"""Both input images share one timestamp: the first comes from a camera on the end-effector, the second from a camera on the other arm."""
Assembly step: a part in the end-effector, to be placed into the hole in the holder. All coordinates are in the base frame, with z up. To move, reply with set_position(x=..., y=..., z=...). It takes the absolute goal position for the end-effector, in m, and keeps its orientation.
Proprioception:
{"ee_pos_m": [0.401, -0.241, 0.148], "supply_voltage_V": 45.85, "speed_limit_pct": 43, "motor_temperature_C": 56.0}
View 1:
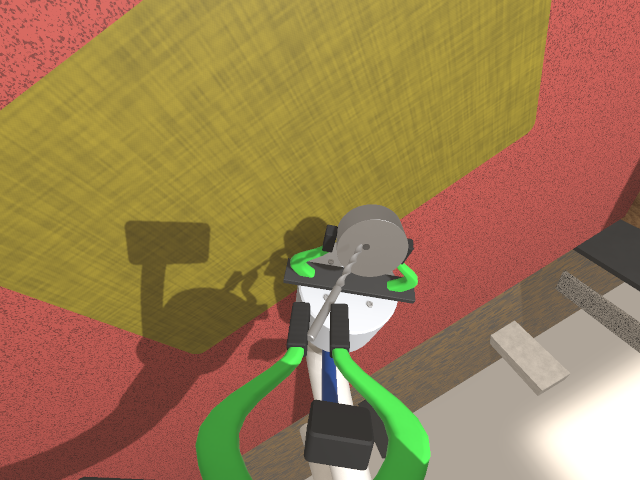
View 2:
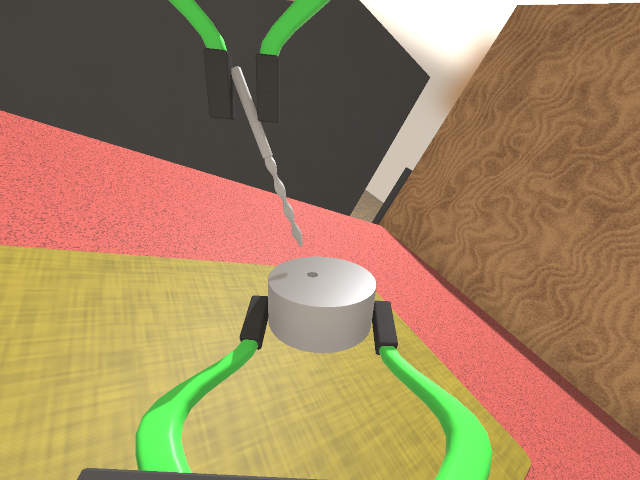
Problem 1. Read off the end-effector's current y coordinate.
-0.241 m
